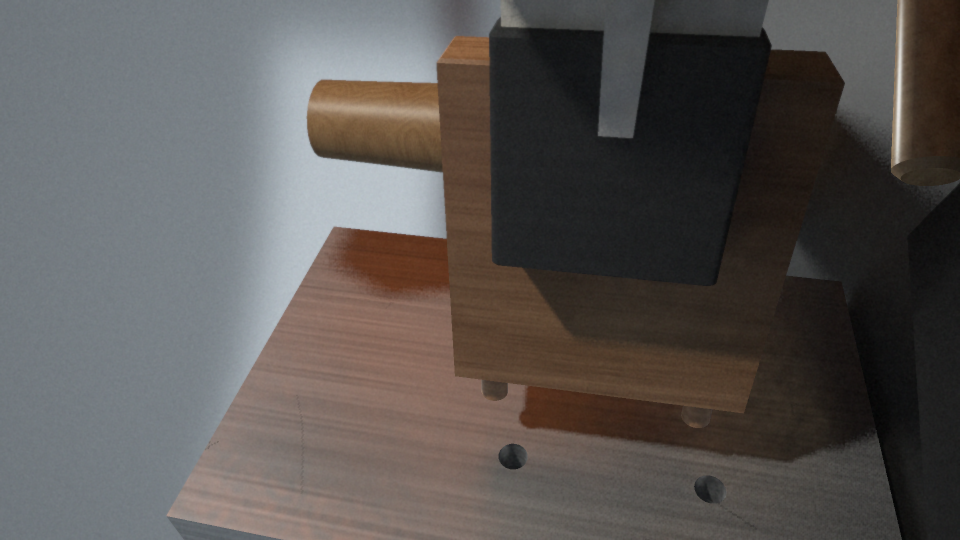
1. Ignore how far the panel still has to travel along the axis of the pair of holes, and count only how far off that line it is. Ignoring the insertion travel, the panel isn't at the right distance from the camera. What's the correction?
Bring it closer to the camera.
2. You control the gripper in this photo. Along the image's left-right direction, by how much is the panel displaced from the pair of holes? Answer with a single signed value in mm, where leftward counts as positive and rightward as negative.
+4 mm
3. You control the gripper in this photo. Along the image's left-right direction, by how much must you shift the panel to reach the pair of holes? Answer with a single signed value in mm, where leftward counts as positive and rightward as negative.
-4 mm
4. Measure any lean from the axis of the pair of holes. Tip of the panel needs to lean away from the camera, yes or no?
Yes
